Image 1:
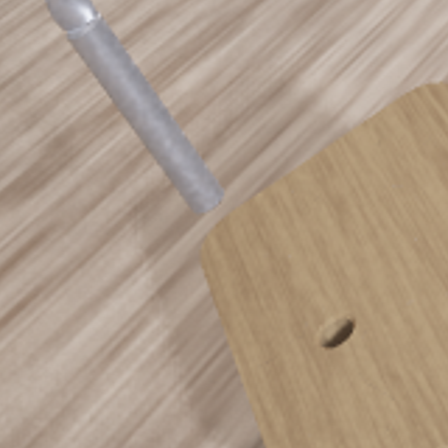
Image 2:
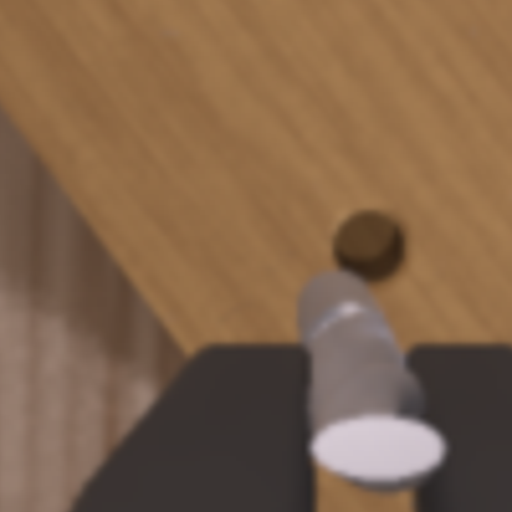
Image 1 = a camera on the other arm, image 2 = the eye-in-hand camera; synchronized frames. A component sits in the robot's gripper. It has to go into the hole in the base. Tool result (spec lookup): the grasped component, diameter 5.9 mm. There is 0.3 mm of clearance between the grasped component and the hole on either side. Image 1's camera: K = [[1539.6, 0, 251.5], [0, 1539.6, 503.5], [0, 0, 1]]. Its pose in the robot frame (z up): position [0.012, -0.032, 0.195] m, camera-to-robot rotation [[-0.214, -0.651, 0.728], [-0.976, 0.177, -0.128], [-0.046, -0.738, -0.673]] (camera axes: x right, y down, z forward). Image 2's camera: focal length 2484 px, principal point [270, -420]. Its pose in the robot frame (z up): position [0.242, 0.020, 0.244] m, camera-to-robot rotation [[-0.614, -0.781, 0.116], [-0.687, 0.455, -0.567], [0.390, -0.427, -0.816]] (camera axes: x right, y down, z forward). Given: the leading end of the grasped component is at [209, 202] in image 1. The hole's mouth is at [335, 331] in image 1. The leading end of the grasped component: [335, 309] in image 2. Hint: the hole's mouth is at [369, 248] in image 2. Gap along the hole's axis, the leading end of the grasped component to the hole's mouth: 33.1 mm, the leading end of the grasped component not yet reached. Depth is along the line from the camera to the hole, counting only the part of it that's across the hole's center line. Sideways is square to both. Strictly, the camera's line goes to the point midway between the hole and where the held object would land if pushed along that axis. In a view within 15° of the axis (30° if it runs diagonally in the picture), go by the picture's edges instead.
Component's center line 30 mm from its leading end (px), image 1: [101, 50]
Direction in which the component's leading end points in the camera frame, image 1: [0.50, 0.60, 0.62]
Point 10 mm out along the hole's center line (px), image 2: [373, 262]
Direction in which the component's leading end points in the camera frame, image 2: [0.00, 0.21, 0.98]
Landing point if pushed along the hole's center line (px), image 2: [325, 256]
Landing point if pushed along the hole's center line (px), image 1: [315, 336]
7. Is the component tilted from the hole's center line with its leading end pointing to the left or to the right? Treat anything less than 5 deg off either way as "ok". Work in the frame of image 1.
ok
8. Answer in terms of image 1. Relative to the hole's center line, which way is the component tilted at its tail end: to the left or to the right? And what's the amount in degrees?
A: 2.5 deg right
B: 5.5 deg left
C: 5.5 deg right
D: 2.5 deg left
A
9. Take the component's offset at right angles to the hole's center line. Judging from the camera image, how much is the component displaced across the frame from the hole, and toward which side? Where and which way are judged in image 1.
3.1 mm toward the left
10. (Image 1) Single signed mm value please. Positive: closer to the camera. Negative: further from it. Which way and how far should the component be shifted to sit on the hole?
2.3
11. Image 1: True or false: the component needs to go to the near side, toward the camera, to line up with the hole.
True
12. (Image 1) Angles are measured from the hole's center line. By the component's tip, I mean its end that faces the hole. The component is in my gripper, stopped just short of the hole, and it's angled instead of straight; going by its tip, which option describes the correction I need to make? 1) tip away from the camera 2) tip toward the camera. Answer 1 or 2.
1
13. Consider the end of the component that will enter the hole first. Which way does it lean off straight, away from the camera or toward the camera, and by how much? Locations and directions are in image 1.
Toward the camera, 2.5°
